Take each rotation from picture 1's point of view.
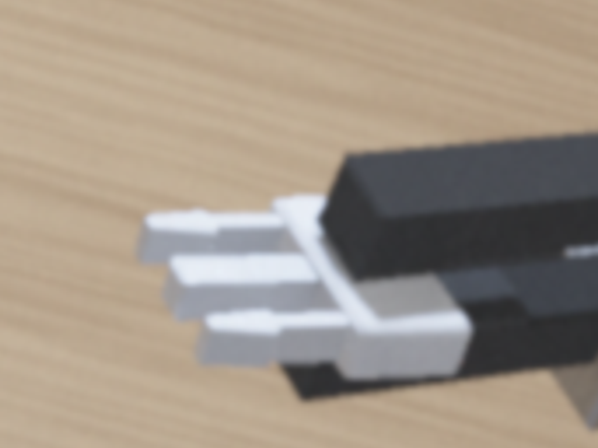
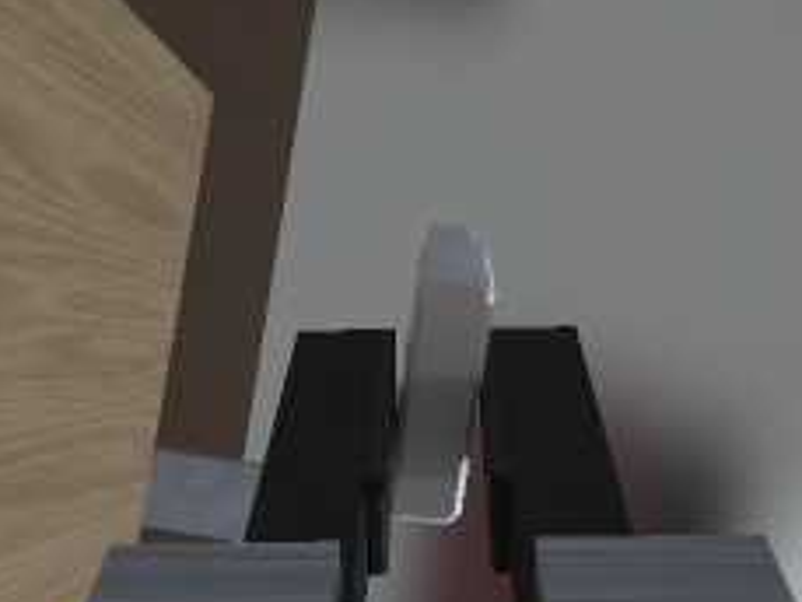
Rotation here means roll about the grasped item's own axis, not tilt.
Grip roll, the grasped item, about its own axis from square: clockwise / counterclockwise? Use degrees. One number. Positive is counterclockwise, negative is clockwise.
9

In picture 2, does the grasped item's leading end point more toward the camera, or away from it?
away
